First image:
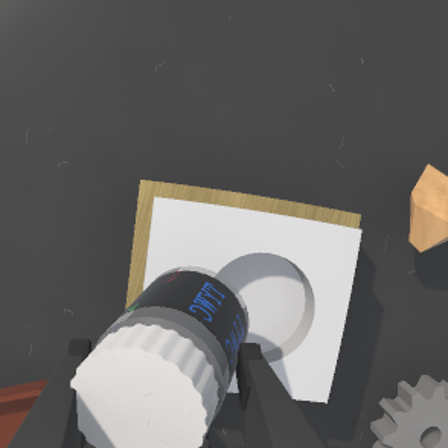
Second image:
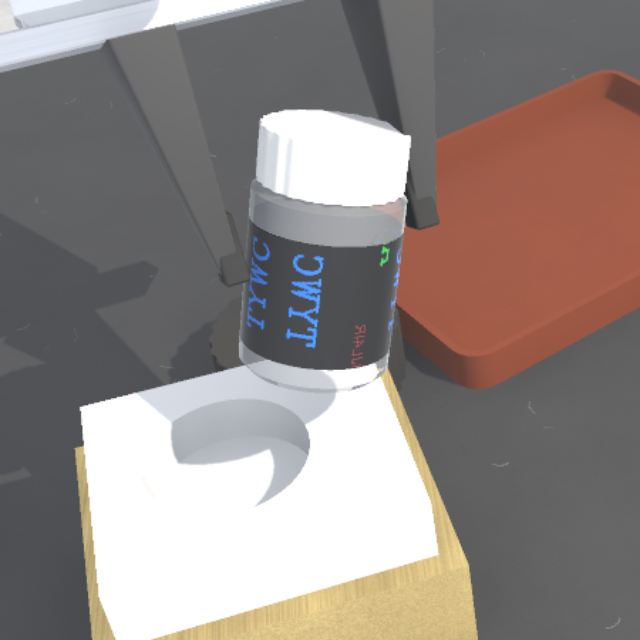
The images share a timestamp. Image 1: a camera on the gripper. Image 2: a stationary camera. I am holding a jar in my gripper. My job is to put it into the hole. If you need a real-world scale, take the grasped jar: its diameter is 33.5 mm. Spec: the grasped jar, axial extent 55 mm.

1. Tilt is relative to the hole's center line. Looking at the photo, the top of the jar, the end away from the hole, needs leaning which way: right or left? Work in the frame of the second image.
left
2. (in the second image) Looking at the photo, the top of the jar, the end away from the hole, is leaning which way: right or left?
right
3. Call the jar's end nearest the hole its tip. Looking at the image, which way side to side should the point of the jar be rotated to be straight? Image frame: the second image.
Right
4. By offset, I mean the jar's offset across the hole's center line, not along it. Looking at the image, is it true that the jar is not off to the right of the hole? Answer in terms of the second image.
No
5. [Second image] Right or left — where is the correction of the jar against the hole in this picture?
Left
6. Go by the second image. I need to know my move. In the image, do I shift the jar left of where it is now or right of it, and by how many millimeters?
Left of it, 24 mm
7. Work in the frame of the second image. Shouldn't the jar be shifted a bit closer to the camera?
Yes
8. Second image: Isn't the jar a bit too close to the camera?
No
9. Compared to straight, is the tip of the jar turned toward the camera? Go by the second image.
Yes
